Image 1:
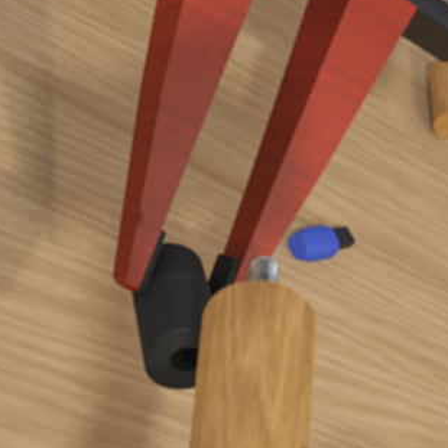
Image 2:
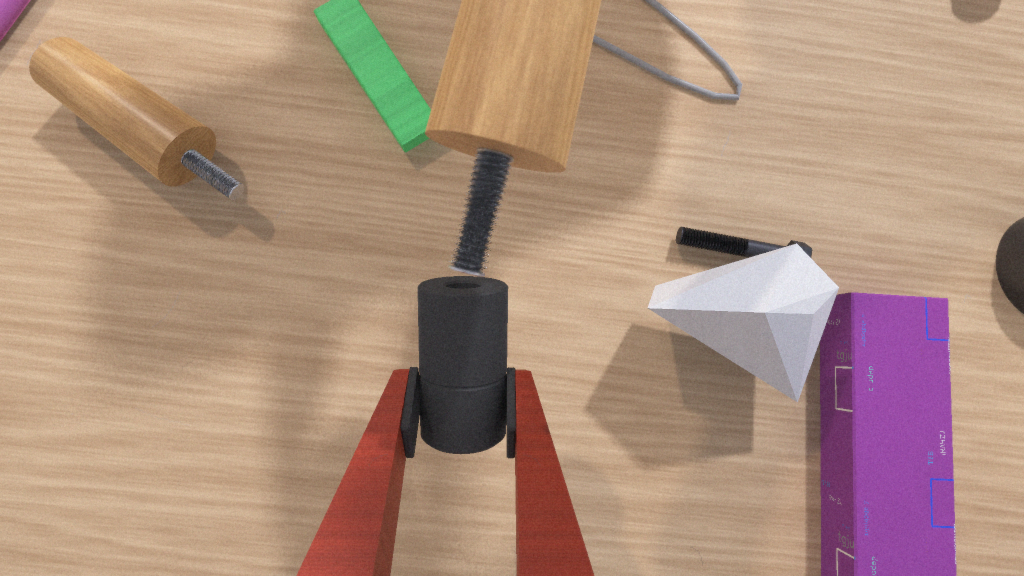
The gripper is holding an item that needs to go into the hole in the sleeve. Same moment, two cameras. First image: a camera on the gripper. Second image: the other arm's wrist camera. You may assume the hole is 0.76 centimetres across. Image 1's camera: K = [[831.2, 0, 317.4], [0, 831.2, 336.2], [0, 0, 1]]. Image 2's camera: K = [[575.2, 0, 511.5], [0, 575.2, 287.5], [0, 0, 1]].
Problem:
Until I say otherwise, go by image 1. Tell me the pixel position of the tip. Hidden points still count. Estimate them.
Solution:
(264,267)
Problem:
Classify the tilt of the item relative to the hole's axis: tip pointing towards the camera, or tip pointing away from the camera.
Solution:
Away
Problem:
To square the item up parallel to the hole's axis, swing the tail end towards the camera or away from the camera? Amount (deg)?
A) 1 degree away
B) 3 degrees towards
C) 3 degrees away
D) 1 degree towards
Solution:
C
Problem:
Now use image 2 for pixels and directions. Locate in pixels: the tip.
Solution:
(466,272)
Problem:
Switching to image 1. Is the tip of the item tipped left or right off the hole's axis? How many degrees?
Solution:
15 degrees right
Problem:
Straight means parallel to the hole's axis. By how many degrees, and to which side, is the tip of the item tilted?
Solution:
15° to the right
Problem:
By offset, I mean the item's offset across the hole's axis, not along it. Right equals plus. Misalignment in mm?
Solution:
21.8 mm
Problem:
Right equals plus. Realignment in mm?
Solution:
-21.8 mm
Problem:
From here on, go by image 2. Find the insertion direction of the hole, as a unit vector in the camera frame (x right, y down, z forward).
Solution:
[-0.02, 0.98, 0.21]
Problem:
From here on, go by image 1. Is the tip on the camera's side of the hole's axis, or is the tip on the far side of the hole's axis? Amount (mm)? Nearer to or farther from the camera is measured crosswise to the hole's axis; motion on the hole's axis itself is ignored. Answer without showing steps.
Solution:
27.7 mm to the camera's side
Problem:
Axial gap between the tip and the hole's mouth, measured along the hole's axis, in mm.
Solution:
9.4 mm
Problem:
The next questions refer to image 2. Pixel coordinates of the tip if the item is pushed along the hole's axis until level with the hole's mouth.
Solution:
(466,332)
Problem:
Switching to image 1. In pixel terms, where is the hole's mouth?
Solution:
(186,360)
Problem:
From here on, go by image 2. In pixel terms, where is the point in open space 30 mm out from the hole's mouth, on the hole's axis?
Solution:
(462,139)
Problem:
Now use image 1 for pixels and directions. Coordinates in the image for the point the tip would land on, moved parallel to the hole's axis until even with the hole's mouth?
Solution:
(255,241)
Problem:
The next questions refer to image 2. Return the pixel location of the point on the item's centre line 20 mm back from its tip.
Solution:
(498,141)
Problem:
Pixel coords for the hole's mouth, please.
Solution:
(463,284)
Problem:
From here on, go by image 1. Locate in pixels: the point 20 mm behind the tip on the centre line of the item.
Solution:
(259,331)
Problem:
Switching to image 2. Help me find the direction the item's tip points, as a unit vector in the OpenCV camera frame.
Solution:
[-0.24, 0.97, 0.07]
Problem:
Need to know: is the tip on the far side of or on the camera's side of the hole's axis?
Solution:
Camera's side
